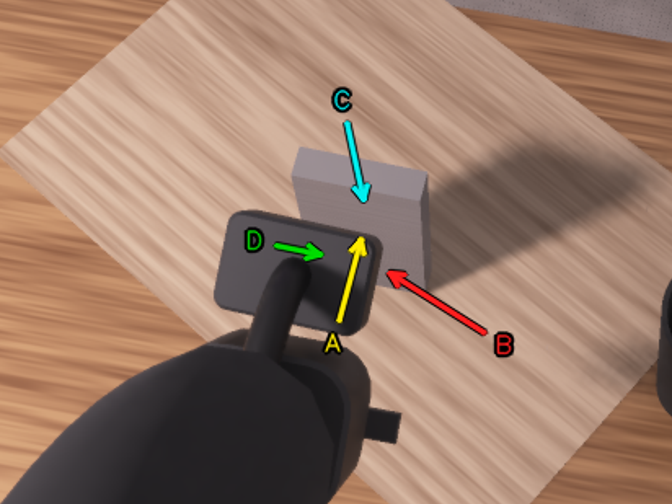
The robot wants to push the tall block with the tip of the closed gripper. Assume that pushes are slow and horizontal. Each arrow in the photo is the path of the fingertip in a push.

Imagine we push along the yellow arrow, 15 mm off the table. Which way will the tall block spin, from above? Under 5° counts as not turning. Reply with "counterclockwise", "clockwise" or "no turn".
clockwise
